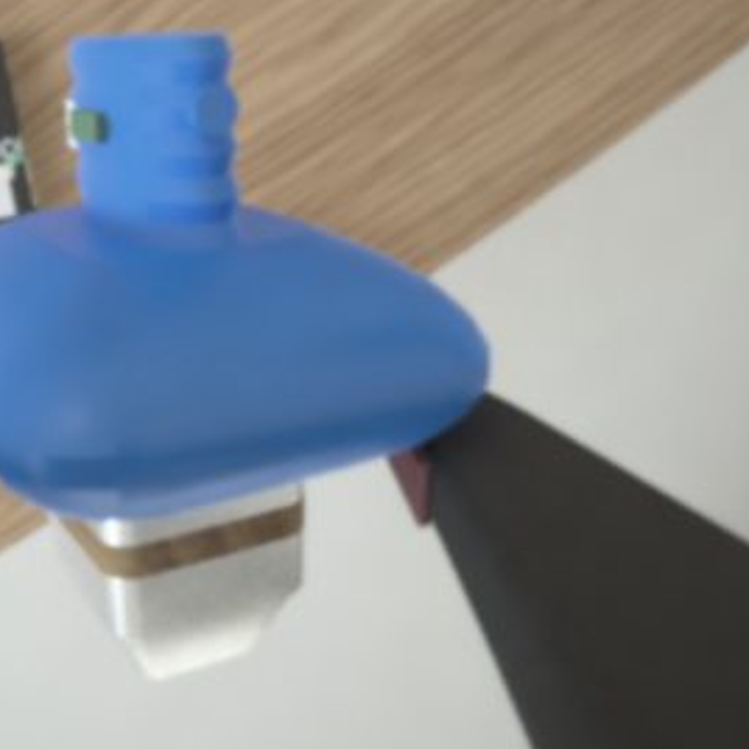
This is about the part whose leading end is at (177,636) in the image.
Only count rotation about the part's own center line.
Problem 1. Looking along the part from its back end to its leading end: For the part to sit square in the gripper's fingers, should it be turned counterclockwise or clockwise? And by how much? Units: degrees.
24° clockwise
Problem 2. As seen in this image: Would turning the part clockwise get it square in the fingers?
Yes
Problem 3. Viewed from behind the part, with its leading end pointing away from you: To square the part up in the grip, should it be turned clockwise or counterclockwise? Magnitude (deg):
24° clockwise
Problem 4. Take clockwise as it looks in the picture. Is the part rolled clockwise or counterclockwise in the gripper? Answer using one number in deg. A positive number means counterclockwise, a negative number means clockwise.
24
